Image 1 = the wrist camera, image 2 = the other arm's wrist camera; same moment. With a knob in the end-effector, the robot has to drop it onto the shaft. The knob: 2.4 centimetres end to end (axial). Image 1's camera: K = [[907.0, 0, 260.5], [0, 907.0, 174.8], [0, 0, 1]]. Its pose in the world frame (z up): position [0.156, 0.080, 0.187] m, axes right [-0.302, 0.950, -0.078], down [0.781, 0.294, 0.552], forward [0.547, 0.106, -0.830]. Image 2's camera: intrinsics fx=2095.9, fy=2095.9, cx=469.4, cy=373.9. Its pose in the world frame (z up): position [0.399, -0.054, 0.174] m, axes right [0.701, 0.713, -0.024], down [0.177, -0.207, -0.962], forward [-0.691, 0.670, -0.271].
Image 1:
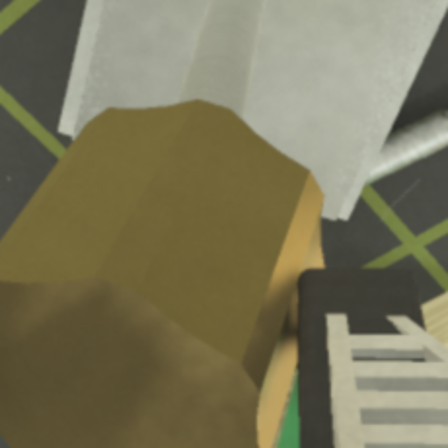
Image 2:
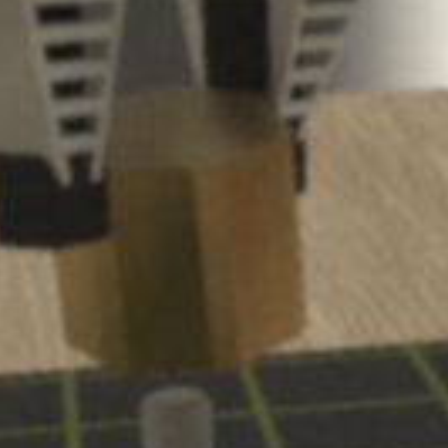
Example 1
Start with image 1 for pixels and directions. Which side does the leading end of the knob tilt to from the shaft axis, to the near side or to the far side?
Near side
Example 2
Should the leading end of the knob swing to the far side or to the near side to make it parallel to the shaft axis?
Far side
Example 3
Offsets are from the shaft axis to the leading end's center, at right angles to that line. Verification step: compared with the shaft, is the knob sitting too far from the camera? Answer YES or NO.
YES
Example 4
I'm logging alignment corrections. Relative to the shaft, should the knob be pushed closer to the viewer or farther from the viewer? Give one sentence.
It should be pushed closer to the viewer.
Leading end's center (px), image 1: (195, 213)
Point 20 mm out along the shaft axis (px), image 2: (164, 224)
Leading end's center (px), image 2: (188, 325)
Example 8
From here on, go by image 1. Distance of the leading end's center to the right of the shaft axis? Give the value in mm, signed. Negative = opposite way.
1.1
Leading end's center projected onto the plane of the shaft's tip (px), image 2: (192, 394)
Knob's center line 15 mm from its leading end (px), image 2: (173, 203)
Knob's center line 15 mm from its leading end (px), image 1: (142, 321)
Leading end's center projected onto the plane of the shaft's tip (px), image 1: (205, 168)
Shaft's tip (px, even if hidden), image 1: (199, 152)
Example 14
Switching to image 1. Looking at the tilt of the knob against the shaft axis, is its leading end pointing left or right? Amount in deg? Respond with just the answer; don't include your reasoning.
9 degrees right
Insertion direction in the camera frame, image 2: [0.02, 0.96, 0.27]
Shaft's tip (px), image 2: (175, 394)
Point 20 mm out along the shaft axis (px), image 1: (168, 273)
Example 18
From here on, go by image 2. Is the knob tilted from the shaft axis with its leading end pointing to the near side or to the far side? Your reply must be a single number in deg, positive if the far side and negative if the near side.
11
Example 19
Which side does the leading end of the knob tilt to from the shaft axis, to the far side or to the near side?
Far side
